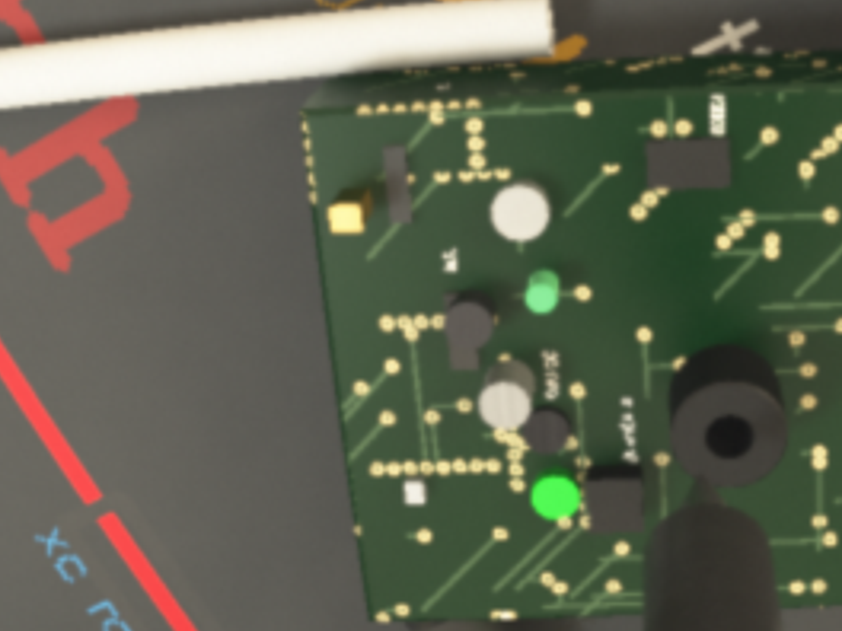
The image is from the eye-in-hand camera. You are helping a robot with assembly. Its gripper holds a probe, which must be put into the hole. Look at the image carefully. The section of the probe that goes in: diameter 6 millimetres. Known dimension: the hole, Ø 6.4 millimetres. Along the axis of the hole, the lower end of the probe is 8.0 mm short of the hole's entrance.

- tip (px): [700, 476]
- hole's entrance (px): [729, 437]
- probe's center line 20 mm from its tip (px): [707, 563]
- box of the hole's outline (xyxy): [704, 414, 754, 459]
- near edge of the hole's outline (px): [727, 414]
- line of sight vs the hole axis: 26°
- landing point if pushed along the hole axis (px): [699, 447]
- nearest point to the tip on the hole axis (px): [732, 465]
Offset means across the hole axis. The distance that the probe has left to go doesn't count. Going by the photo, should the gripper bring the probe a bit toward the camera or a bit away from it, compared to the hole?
A bit toward the camera, 1.1 mm.
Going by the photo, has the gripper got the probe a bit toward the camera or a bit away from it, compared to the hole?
A bit away from the camera, 1.1 mm.
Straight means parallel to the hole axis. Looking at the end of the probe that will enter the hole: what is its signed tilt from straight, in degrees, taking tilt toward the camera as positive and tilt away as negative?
2°
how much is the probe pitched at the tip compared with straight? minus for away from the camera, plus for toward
+2°
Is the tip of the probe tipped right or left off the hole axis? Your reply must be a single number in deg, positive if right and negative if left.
0
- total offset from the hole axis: 4.2 mm
